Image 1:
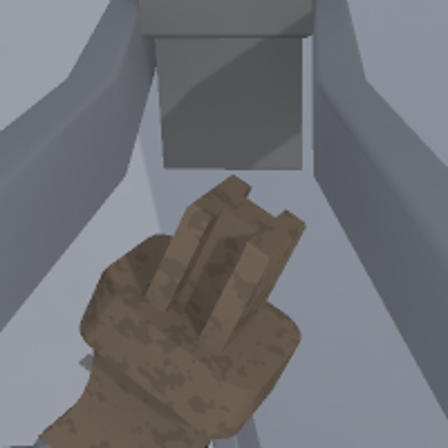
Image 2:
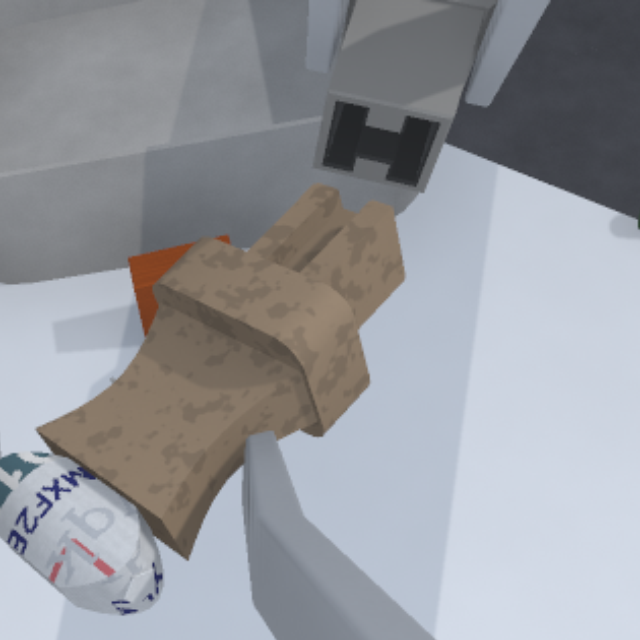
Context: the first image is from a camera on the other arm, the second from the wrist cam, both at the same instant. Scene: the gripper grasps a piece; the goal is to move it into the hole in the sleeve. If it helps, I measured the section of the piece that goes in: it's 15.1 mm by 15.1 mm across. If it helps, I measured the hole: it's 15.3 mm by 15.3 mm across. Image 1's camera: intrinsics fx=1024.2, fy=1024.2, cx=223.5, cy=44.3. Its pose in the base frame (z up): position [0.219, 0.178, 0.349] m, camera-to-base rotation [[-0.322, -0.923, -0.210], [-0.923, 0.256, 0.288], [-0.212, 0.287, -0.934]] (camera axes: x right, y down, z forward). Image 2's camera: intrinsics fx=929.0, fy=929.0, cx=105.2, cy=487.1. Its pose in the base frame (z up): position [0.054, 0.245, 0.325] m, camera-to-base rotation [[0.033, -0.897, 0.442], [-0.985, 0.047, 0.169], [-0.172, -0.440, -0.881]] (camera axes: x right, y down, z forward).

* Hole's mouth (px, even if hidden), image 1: [236, 137]
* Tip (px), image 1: [250, 213]
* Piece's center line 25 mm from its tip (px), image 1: [191, 328]
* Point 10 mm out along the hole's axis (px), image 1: [238, 194]
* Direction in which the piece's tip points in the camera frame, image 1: [0.38, -0.84, -0.39]
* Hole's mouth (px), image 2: [377, 145]
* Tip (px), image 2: [362, 229]
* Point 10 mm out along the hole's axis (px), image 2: [362, 196]
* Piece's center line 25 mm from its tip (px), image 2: [260, 334]
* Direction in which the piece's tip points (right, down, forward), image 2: [0.68, -0.71, 0.17]
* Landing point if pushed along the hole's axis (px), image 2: [384, 154]
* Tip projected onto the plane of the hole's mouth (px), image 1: [247, 131]

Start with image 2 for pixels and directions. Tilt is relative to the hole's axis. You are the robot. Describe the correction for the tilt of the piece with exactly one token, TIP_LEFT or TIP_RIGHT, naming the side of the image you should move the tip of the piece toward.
TIP_LEFT

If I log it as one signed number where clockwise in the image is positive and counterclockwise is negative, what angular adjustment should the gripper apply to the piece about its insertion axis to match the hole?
24°

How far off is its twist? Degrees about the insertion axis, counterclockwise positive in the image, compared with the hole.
+24

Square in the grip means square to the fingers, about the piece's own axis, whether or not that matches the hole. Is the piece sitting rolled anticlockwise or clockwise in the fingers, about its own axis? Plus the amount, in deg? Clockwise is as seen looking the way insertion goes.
24° anticlockwise

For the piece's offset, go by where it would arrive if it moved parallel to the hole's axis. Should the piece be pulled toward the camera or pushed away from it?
pulled
